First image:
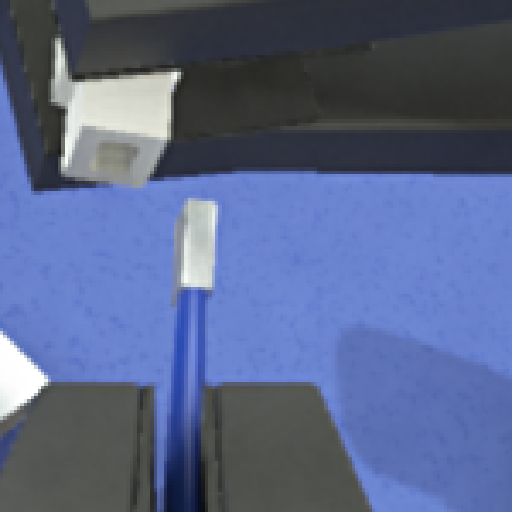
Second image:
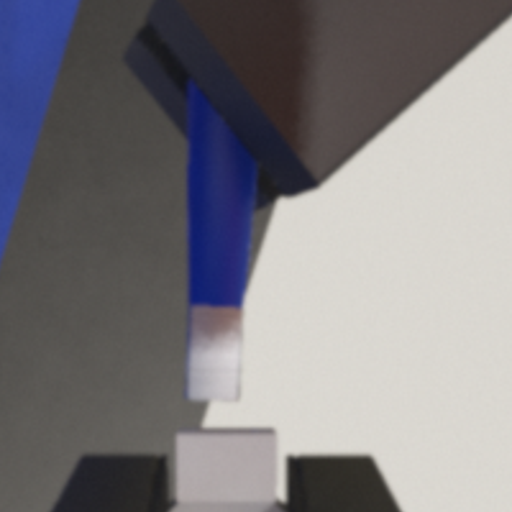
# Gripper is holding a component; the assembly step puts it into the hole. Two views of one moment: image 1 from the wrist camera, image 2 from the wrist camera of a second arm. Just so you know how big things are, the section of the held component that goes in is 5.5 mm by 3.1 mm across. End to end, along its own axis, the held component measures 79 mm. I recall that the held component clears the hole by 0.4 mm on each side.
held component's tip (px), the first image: x=195, y=213
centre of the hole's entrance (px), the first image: x=113, y=158
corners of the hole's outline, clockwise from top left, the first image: x=100, y=139, x=140, y=146, x=126, y=175, x=88, y=169
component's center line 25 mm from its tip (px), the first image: x=184, y=457
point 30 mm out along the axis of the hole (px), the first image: x=94, y=460
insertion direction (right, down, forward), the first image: [0.04, -0.94, 0.34]
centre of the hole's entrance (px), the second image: x=226, y=430
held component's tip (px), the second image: x=212, y=400
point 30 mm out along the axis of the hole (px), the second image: x=226, y=151
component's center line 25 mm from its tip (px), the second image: x=223, y=146
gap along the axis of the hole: 4 mm
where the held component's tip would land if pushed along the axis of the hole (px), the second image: x=212, y=437
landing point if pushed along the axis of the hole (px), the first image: x=196, y=178

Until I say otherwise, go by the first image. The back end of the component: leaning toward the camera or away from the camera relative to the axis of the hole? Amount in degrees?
toward, 3°

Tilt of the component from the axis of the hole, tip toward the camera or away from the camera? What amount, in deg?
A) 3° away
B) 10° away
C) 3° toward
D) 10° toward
A

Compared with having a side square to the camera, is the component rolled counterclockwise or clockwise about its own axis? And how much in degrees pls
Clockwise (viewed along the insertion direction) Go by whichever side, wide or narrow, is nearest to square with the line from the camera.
Unclear from this view: probably between 21° clockwise and 8° counterclockwise. I'd look again from closer, or from another side.

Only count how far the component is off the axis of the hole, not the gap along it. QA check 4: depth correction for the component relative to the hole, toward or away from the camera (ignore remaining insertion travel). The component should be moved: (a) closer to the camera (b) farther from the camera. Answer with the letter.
a

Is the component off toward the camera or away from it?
away

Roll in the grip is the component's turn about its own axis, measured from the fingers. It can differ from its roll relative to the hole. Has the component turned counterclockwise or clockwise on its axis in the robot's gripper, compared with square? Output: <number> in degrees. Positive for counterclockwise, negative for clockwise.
-13

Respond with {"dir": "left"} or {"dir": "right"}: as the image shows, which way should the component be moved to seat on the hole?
{"dir": "left"}

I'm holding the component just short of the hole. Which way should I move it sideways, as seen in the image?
Left.

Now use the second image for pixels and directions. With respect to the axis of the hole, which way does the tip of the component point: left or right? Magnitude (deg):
left, 3°

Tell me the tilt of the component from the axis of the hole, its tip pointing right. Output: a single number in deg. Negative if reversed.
-3
